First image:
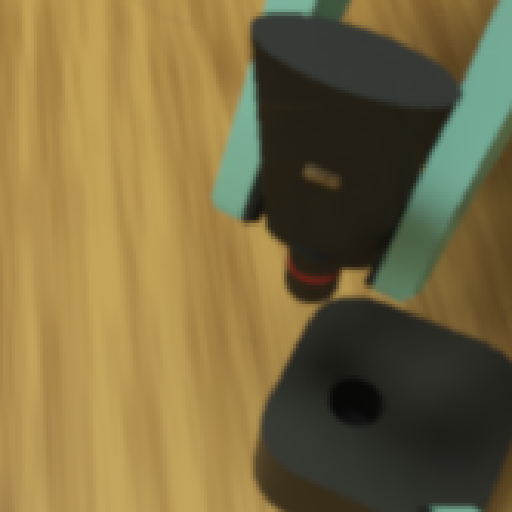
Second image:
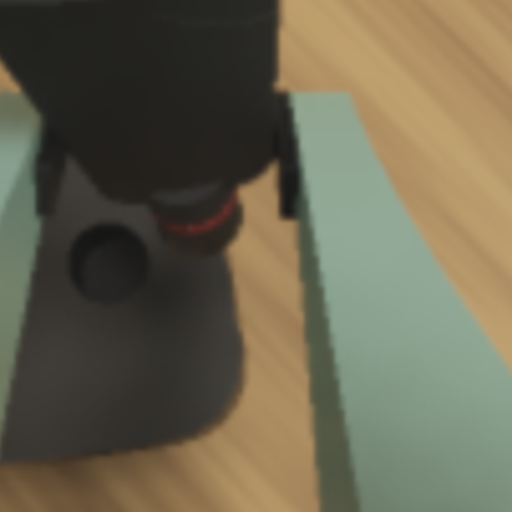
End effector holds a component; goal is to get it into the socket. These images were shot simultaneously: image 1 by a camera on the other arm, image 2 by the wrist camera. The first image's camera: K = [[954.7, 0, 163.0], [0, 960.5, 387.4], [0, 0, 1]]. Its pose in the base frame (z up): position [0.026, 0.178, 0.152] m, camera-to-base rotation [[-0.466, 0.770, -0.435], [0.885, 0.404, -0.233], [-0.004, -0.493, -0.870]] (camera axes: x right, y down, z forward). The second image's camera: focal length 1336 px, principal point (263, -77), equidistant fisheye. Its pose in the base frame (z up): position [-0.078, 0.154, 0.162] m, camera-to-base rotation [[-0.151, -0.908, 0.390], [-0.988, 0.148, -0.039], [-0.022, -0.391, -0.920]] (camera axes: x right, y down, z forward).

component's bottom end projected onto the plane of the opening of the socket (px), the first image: (292, 366)
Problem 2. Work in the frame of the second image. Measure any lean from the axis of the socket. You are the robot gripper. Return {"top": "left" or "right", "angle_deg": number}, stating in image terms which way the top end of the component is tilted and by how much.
{"top": "left", "angle_deg": 3}
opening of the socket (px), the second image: (108, 262)
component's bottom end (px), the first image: (311, 280)
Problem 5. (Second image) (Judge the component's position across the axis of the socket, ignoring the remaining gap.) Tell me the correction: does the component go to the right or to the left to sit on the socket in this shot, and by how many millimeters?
To the left, 12 millimeters
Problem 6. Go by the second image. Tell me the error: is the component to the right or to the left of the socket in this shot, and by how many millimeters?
To the right, 12 millimeters
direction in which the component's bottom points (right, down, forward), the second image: [0.08, 0.54, 0.84]
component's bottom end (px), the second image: (200, 218)
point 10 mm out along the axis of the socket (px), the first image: (367, 370)
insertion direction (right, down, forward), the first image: [0.00, 0.49, 0.87]
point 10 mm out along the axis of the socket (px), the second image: (94, 248)
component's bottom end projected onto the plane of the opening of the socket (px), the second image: (215, 258)
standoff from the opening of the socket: 24 mm
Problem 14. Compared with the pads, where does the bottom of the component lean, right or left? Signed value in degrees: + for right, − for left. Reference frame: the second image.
6
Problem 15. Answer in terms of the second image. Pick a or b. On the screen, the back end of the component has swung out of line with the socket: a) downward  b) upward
b
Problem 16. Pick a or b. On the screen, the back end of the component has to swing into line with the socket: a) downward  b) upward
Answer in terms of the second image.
a
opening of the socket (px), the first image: (356, 401)
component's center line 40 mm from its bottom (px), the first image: (344, 107)
